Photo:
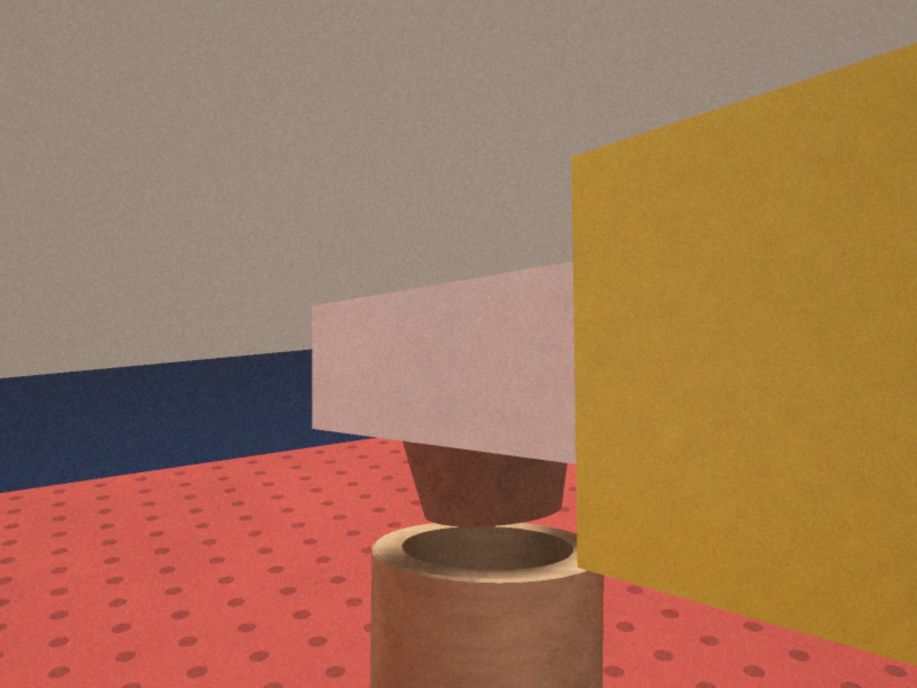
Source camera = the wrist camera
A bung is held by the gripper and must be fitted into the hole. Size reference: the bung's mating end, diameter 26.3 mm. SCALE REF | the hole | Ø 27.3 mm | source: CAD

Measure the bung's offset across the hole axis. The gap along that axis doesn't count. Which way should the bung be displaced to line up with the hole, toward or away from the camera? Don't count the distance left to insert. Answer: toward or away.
away
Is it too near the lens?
Yes
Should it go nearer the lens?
No
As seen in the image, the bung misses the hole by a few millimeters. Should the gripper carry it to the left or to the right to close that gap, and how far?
To the left, 0.8 mm
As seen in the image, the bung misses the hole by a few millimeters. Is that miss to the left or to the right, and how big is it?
To the right, 0.8 mm
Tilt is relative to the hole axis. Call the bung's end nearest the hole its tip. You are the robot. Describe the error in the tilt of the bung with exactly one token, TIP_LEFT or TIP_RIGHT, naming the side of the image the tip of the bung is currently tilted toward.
TIP_RIGHT
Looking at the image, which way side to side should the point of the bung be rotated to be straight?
Left
